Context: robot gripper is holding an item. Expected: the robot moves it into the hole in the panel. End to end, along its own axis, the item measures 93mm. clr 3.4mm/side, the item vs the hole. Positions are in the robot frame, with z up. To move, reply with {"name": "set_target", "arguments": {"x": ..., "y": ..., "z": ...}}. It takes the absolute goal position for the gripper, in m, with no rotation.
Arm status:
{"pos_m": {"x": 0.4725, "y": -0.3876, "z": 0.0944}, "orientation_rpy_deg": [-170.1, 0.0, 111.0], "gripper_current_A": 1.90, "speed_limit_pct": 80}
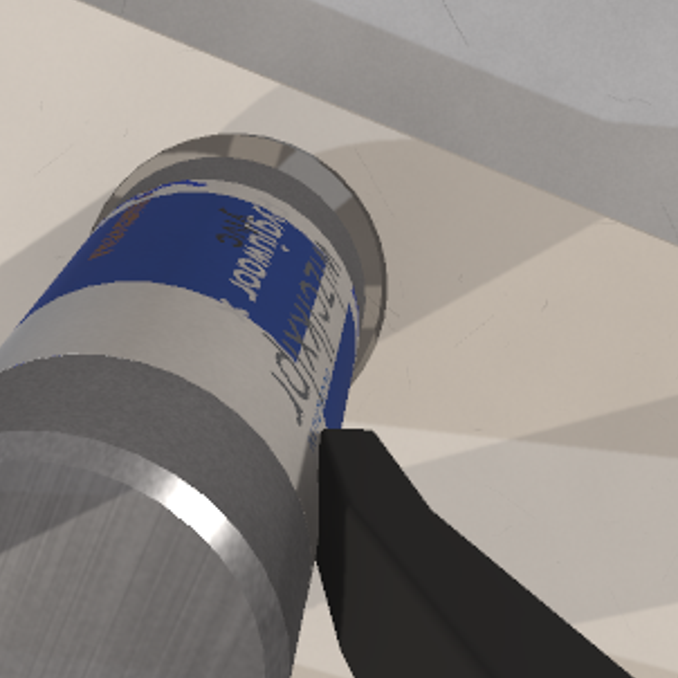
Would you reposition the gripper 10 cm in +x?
{"name": "set_target", "arguments": {"x": 0.5725, "y": -0.3876, "z": 0.0944}}
